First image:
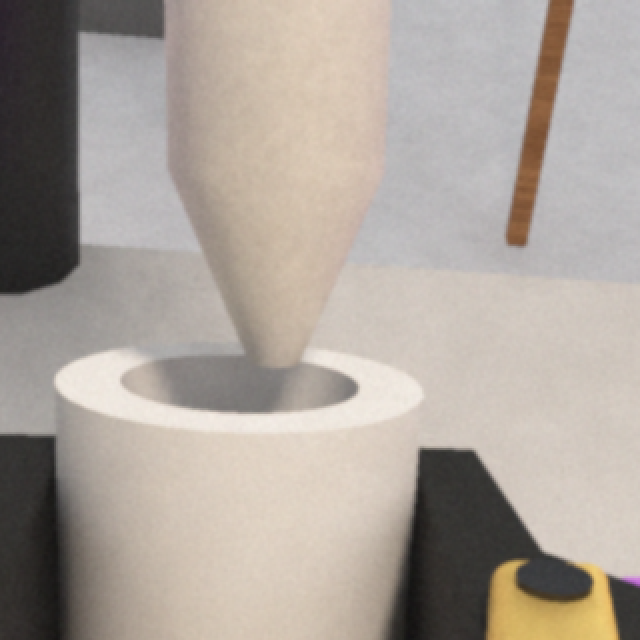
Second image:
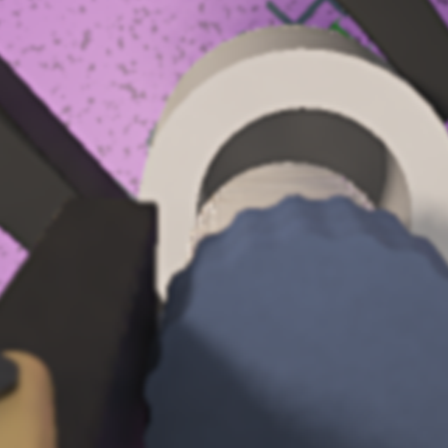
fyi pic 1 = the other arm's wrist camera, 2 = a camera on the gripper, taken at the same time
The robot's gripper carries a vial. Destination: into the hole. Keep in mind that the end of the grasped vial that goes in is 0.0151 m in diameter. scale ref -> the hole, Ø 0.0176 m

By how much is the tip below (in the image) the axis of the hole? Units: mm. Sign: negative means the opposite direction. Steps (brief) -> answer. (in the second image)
Tip at [281, 236], hole at [304, 214]
Gap along the axis ≈ 1.7 mm
Pushed straight in, it lands at [281, 232]
Its miss has a component of 17.5 px toward the bottom of the picture
Scale that way ≈ 12.13 px/mm
Offset = 17.5 / 12.13 = 1.4 mm
Final answer: 1.4
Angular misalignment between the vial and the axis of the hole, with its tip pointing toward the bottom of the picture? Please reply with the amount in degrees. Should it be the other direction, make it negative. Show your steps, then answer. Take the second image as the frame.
Tip at [281, 236]
50 mm back along its center line: [320, 375]
If it were straight, that would be at [306, 394]
The difference has a component of 18.3 px toward the top of the picture
At about 17.5 px/mm, that's 18.3 / 17.5 = 1.0 mm
Its tail end leans asin(1.0 / 50) = 1° that way, so its tip points toward the bottom of the picture
Final answer: 1
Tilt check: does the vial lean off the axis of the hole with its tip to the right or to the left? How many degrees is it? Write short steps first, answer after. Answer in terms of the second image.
Tip at [281, 236]
50 mm back along its center line: [320, 375]
If it were straight, that would be at [306, 394]
The difference has a component of 14.2 px to the right
At about 18.11 px/mm, that's 14.2 / 18.11 = 0.8 mm
Its tail end leans asin(0.8 / 50) = 1° that way, so its tip points to the left
Final answer: Left, 1°
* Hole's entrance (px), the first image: [240, 382]
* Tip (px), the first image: [274, 361]
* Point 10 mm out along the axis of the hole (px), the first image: [244, 244]
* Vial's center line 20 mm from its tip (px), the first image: [277, 72]
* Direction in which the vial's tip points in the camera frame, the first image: [-0.02, 0.93, 0.35]
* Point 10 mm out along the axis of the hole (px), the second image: [309, 236]
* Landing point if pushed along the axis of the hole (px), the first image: [273, 383]
